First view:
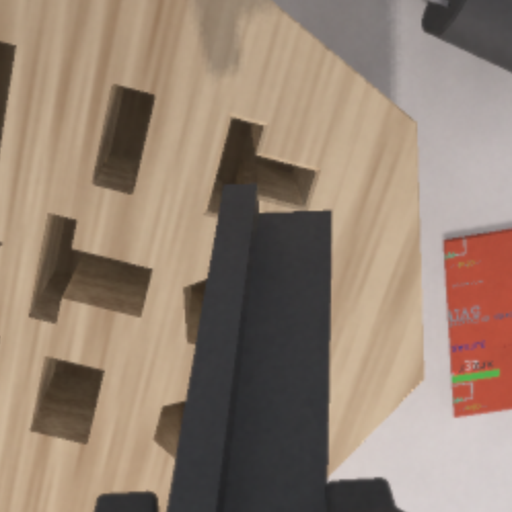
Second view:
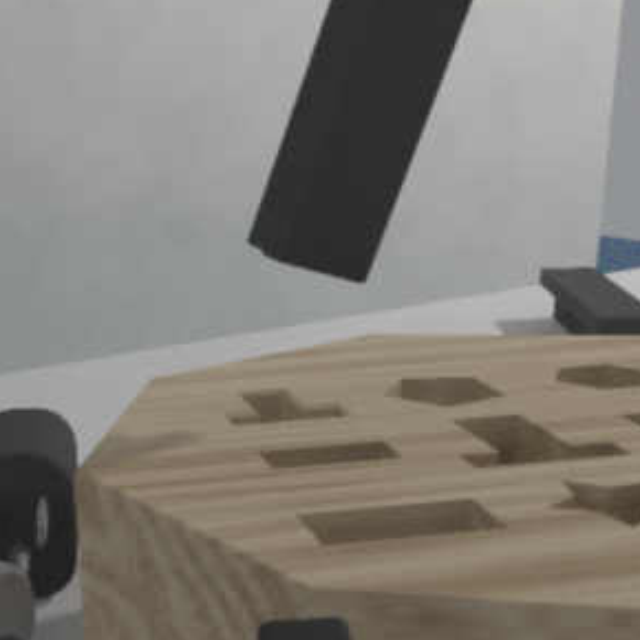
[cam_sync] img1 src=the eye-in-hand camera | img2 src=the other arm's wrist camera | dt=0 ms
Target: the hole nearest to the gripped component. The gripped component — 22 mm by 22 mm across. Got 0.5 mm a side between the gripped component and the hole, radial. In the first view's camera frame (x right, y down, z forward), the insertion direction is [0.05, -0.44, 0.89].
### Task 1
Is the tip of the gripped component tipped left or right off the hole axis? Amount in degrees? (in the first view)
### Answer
Right, 5 degrees

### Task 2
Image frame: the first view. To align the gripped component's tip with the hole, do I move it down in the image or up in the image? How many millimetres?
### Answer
Up, 4.3 mm

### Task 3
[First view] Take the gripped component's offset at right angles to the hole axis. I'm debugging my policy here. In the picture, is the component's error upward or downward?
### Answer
Downward

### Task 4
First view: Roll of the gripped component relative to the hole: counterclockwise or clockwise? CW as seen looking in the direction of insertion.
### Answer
Counterclockwise

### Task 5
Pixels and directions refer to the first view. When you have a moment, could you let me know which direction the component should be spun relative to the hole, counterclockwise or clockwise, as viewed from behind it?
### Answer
Clockwise

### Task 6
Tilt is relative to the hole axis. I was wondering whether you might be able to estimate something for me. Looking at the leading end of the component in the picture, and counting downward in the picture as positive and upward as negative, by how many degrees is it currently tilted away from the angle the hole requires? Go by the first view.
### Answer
-19°

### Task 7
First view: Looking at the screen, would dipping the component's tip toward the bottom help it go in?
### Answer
Yes

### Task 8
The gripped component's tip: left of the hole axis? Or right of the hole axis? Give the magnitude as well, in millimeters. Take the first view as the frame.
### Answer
Right, 2.0 mm

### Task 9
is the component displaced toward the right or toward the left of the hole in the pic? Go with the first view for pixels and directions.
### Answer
toward the right

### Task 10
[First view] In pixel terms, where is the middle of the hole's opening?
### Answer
(265, 178)

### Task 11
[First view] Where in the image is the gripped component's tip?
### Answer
(279, 226)

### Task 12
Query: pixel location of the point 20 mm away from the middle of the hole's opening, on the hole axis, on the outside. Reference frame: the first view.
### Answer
(269, 196)

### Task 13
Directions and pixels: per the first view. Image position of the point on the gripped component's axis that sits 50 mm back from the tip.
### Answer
(265, 389)

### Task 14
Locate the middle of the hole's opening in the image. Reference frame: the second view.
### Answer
(276, 404)

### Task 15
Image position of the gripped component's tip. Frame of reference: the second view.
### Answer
(291, 260)

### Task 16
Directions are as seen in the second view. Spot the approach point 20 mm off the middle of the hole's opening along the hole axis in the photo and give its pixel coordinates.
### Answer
(276, 309)

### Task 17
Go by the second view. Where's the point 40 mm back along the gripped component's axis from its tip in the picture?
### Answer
(363, 59)

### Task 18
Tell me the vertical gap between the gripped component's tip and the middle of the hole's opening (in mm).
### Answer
29.0 mm

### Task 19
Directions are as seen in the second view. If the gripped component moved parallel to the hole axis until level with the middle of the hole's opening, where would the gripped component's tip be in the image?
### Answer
(289, 399)

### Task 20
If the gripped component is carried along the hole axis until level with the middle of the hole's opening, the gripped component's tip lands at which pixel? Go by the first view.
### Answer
(272, 195)

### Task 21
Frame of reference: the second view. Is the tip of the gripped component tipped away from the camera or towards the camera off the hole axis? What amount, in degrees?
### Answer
Towards, 5 degrees

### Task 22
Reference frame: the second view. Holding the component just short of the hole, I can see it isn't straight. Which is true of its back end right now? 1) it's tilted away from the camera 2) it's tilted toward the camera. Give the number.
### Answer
1
